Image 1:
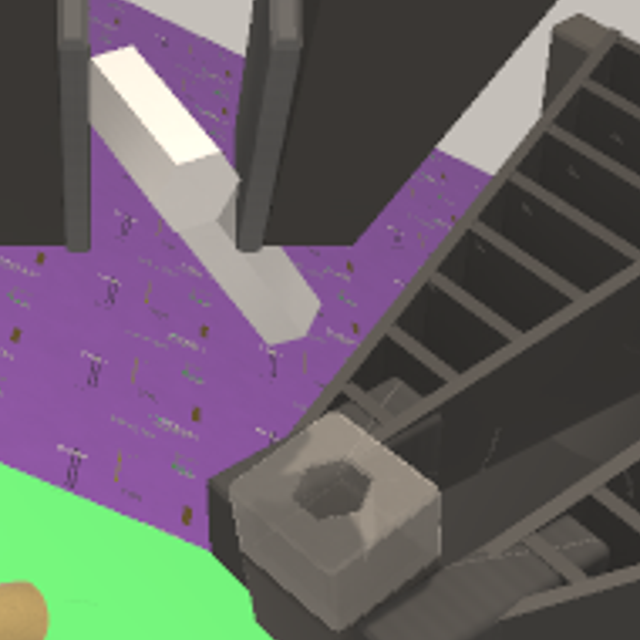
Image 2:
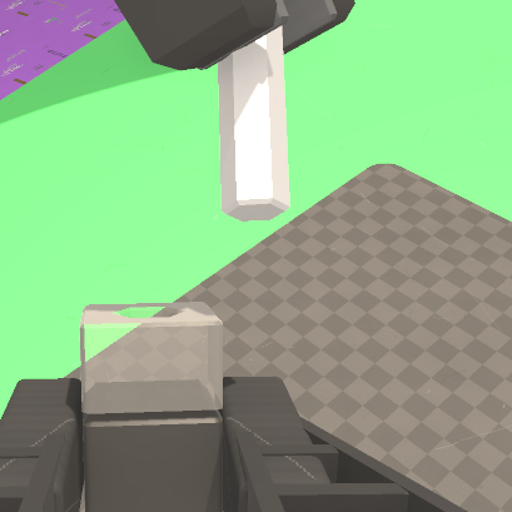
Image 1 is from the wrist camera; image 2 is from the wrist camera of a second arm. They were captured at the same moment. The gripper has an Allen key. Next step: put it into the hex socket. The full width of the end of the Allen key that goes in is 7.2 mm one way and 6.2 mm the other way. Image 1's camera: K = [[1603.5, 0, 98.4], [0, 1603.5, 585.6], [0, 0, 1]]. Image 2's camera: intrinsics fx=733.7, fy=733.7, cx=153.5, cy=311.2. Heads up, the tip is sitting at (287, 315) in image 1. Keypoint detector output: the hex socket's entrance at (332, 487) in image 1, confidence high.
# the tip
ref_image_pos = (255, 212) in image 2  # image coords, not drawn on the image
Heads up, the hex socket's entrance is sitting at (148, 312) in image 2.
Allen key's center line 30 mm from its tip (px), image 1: (144, 126)
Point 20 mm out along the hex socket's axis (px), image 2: (145, 131)
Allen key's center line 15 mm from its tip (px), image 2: (251, 81)
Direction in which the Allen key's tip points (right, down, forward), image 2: [0.01, 0.98, -0.19]
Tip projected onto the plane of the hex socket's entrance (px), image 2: (254, 318)
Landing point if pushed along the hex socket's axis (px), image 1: (298, 396)

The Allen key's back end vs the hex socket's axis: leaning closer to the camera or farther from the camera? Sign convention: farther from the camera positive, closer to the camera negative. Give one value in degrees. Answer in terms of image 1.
-11

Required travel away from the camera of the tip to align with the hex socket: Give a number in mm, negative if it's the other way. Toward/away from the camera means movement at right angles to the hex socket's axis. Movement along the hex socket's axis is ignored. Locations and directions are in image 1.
-12.2

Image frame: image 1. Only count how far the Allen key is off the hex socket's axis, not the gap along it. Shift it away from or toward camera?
Toward

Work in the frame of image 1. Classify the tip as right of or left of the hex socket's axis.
Left

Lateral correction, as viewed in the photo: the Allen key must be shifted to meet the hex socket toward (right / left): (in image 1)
Right

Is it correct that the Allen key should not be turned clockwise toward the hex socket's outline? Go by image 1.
Yes

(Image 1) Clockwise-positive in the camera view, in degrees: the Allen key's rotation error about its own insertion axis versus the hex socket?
13°

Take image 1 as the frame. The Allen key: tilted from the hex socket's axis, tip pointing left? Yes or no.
No

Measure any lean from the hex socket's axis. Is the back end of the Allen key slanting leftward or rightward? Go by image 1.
It slants leftward.

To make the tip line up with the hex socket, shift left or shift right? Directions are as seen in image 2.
Left
